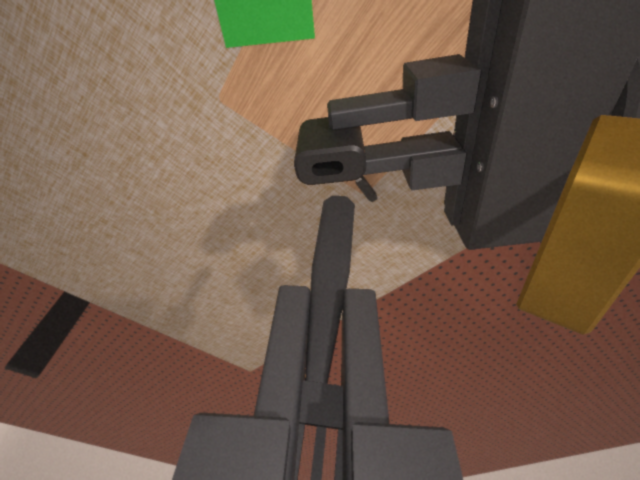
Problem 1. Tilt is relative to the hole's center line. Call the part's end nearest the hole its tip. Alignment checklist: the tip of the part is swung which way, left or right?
right
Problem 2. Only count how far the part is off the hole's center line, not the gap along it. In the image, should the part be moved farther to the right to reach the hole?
No
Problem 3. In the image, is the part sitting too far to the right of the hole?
Yes
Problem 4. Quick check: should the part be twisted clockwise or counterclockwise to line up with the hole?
counterclockwise
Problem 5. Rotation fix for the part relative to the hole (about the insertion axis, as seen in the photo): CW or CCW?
CCW
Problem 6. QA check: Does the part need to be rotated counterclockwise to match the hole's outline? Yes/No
Yes
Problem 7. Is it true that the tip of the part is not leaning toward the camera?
No
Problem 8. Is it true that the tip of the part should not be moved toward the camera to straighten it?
Yes
